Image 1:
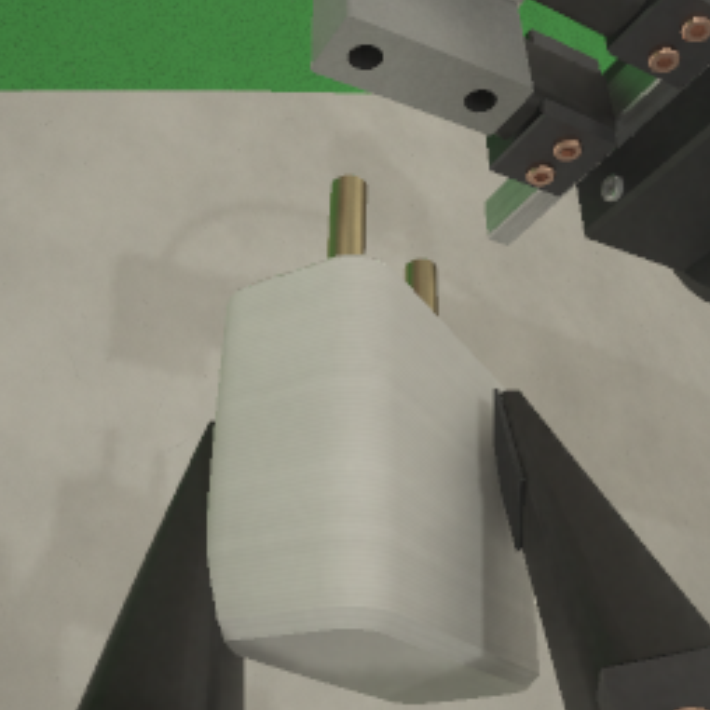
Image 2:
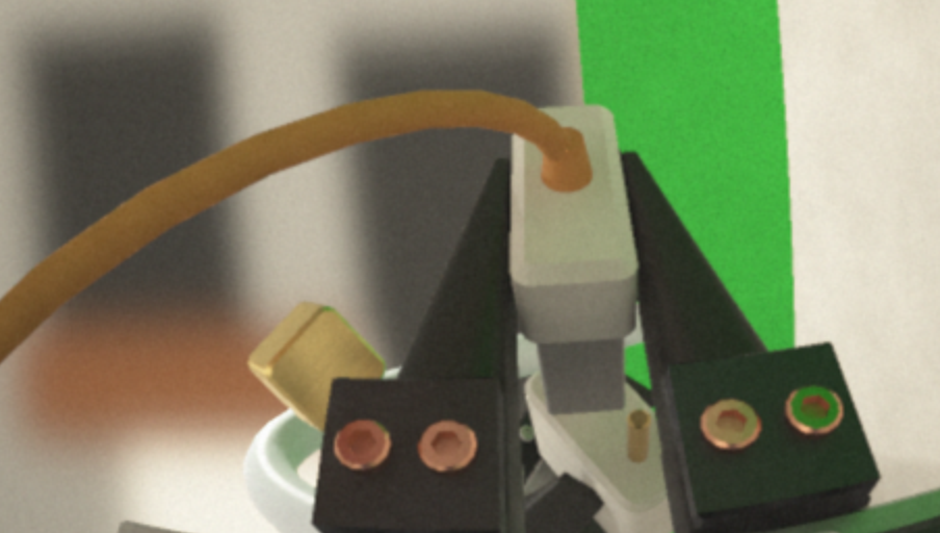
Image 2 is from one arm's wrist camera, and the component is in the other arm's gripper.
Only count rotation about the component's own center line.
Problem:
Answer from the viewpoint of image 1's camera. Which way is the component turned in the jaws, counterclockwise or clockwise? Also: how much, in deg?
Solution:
counterclockwise, 27°
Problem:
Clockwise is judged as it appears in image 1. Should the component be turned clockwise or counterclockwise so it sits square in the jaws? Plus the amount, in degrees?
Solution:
clockwise, 27°
